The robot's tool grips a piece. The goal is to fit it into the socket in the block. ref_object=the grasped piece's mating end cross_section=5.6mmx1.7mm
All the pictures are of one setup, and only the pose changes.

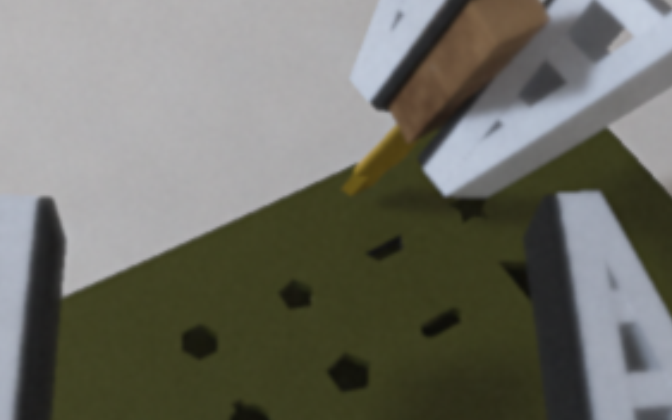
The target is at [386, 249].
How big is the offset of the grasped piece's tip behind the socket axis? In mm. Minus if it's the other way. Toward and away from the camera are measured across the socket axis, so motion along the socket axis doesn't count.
7.5
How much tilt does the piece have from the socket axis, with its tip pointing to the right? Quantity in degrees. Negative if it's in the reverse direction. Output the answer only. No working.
-12
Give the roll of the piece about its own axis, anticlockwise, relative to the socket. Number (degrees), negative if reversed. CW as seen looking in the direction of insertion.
0
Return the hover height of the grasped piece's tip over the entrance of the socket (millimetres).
4.1 mm

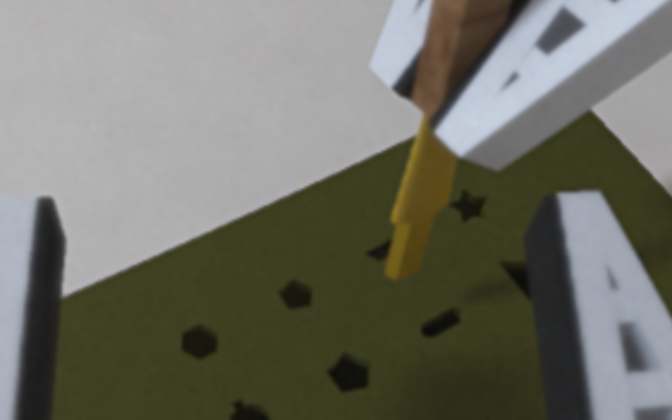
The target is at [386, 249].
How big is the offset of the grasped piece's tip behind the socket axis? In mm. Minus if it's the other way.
-8.6
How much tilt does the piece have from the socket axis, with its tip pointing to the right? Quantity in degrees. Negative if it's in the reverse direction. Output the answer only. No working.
0
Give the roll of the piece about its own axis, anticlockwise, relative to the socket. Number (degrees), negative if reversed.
1
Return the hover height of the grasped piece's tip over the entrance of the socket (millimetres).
8.7 mm

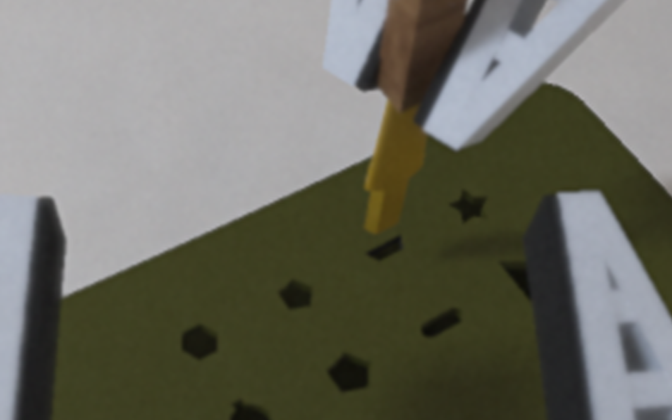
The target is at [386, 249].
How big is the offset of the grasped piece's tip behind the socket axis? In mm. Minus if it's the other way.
-1.8
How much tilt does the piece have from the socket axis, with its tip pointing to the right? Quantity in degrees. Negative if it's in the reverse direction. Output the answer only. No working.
0
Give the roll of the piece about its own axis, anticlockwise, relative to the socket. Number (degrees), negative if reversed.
1
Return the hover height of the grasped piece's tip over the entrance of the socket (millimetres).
8.8 mm

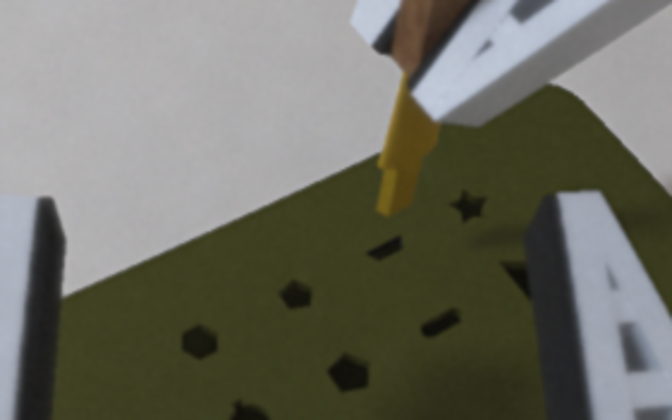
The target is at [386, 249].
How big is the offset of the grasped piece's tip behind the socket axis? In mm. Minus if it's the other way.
0.0
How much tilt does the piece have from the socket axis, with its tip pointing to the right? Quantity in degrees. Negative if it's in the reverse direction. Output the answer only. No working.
0
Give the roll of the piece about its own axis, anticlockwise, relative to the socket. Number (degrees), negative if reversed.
0
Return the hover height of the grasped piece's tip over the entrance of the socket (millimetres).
11.1 mm

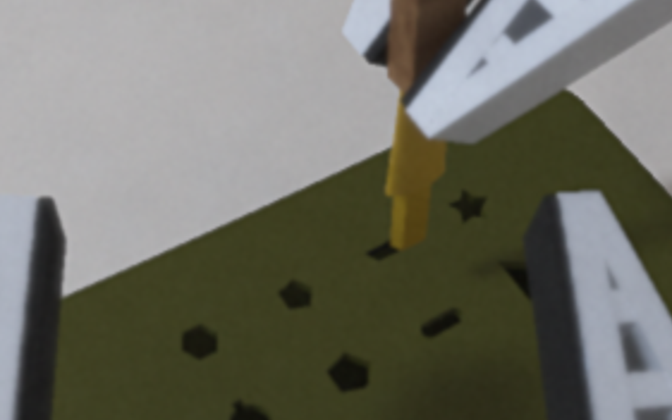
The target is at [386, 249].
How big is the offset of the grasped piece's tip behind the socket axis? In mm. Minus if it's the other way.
-4.1
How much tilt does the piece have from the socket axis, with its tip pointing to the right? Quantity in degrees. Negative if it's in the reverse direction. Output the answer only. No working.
6
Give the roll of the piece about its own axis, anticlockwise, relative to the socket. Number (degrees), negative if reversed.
-1
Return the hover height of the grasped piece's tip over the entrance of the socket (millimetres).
9.7 mm

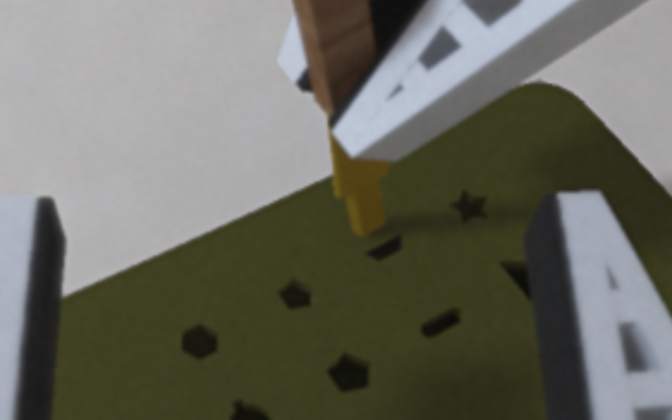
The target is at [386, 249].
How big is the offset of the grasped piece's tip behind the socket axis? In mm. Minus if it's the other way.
3.0
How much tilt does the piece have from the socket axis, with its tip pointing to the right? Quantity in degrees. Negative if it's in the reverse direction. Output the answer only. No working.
11
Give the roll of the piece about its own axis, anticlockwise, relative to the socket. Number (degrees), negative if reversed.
0
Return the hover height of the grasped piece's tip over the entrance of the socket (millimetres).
0.7 mm
